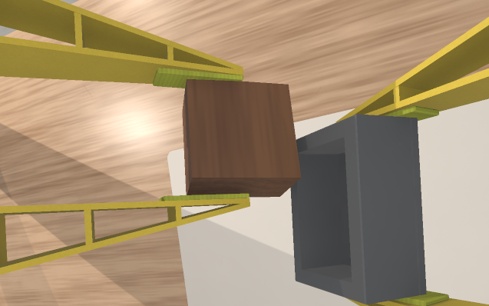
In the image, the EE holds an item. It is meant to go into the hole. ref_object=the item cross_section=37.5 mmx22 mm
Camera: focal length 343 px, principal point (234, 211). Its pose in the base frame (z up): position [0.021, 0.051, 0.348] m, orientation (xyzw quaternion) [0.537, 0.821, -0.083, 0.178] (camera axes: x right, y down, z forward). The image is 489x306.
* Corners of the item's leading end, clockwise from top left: (288, 84), (301, 177), (280, 196), (270, 115)

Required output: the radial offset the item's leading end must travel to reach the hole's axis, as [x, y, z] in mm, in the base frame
[18.3, 23.0, 14.2]
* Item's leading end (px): (284, 142)

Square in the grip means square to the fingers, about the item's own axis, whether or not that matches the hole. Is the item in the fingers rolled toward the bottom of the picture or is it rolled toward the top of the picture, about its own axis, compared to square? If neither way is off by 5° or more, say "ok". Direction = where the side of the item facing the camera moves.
Up
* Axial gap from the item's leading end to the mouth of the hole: 2.9 mm
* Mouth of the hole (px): (320, 210)

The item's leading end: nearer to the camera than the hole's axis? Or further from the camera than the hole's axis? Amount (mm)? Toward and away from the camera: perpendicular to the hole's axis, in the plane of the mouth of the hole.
20.9 mm further

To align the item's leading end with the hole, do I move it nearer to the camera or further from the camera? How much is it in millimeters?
20.9 mm nearer

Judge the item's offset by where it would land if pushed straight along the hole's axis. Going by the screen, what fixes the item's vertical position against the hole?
Bring it lower
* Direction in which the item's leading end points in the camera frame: [0.97, -0.02, 0.23]
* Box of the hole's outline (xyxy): [295, 136, 351, 282]

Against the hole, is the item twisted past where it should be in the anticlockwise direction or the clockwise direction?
anticlockwise

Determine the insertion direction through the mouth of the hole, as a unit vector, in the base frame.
[-0.31, 0.67, -0.68]
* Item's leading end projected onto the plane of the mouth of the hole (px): (290, 143)

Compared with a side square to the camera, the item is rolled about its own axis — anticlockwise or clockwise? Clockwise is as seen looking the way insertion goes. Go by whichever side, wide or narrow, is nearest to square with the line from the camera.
Anticlockwise

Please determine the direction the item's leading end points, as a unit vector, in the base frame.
[-0.32, 0.75, -0.58]

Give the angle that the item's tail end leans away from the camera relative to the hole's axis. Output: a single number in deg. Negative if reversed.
7

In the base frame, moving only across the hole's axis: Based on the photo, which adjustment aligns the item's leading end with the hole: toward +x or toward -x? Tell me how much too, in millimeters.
18.3 mm +x

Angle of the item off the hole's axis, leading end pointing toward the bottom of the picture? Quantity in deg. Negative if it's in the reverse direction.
1
